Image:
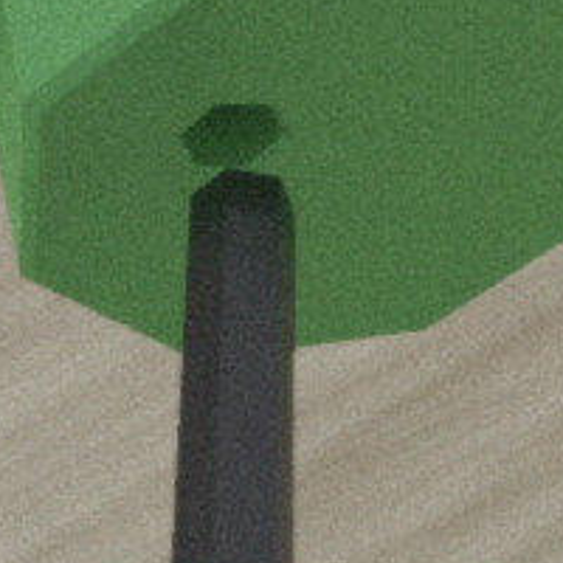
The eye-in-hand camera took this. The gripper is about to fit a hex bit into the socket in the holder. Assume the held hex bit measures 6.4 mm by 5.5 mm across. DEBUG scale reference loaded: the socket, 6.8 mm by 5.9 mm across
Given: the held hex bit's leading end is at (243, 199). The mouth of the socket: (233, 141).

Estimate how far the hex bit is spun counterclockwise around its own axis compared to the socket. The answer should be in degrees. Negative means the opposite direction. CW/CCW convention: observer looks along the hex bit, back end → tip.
-1
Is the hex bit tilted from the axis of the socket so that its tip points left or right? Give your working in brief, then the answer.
Tip at (243, 199)
20 mm back along its center line: (235, 470)
If it were straight, that would be at (324, 486)
The difference has a component of 80.2 px left
At about 18.81 px/mm, that's 80.2 / 18.81 = 4.3 mm
Its back end leans asin(4.3 / 20) = 12° that way, so its tip points right
Answer: Right
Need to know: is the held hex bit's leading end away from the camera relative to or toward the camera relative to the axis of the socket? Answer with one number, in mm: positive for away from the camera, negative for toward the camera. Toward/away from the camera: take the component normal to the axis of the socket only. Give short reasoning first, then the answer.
Tip at (243, 199), socket at (233, 141)
Gap along the axis ≈ 5.8 mm
Pushed straight in, it lands at (222, 126)
Its miss has a component of 17.4 px toward the camera
Scale that way ≈ 10.18 px/mm
Offset = 17.4 / 10.18 = 1.7 mm
Answer: -1.7
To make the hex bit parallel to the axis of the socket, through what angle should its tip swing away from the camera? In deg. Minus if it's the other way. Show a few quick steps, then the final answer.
If it were straight, the hex bit would be seen about 53° from end-on
It's seen about 45° from end-on
Its back end leans 53 - 45 = 8° toward the camera, so its tip points away from the camera
Answer: -8
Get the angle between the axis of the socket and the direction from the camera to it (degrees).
52 degrees
